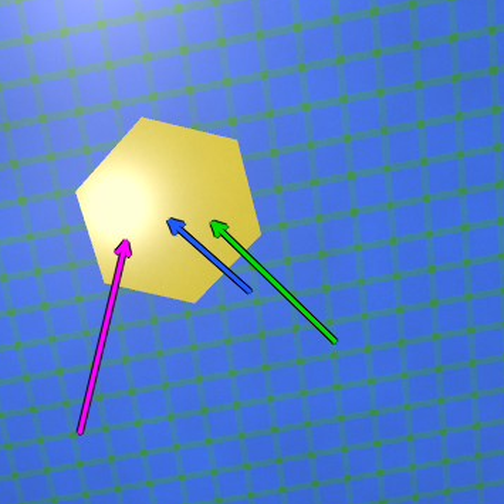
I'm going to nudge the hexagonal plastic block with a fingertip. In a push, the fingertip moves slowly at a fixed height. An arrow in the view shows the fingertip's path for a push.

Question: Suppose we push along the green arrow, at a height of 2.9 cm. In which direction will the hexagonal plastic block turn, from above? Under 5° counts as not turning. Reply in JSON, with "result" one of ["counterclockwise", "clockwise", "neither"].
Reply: {"result": "counterclockwise"}
